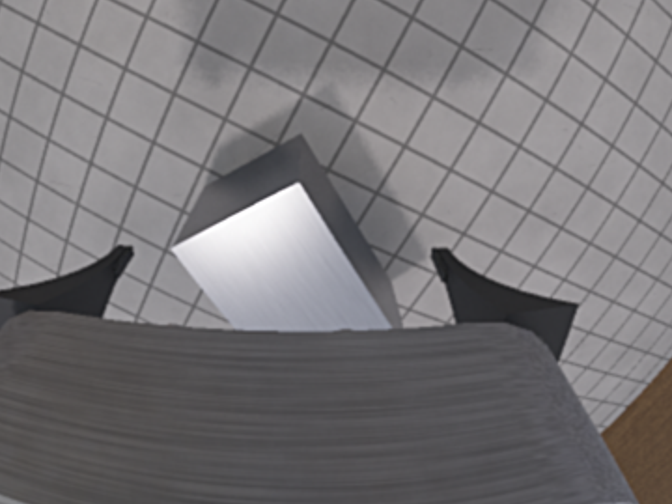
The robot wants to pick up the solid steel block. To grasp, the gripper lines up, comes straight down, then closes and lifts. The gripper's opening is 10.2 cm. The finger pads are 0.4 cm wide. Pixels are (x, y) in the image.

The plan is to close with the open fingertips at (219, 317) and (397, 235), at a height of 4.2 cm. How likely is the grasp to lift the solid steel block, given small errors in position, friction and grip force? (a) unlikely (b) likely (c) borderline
c
